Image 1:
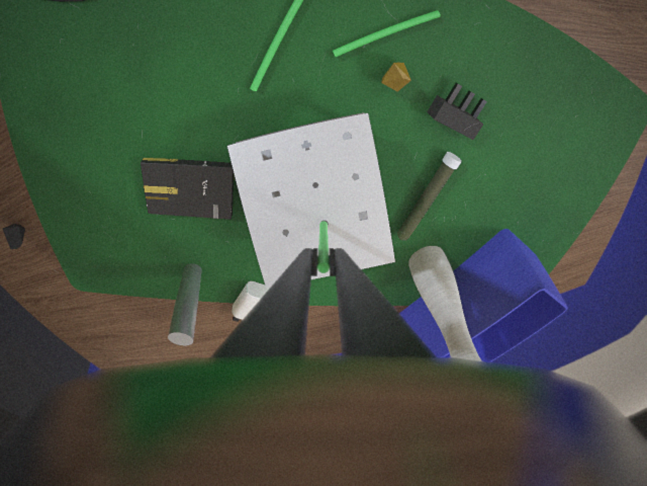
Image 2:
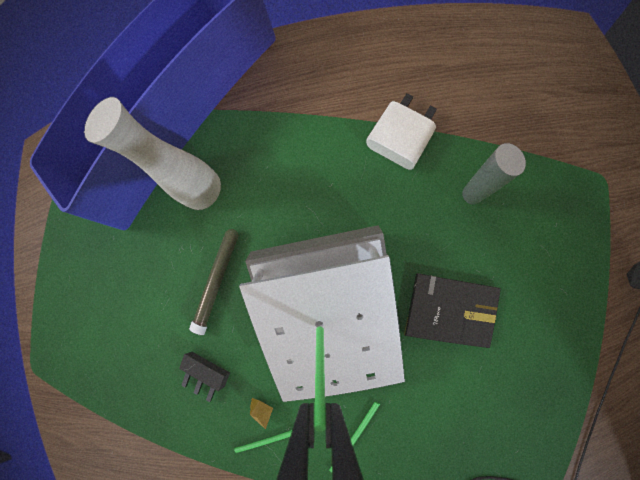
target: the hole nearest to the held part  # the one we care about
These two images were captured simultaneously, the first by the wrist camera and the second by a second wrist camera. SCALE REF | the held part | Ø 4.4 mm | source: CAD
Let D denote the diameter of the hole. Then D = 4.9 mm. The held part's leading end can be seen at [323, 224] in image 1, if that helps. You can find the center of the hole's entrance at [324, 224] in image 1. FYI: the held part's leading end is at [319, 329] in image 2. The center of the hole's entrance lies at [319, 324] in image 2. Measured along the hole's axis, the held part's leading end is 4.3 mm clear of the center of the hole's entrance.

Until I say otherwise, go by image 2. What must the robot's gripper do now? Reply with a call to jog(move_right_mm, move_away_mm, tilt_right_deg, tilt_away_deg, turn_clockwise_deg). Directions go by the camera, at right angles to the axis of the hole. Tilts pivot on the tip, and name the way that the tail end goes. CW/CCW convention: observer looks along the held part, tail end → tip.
jog(-0.5, -0.6, 0, -1, 0)
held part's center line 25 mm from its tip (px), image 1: [323, 236]
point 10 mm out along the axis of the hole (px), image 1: [324, 228]
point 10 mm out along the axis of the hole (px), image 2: [319, 334]
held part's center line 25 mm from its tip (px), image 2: [319, 357]
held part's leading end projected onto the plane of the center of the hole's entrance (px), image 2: [320, 325]
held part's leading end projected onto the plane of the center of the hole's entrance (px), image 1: [323, 223]
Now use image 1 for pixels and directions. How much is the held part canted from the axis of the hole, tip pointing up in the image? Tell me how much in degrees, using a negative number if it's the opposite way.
-1
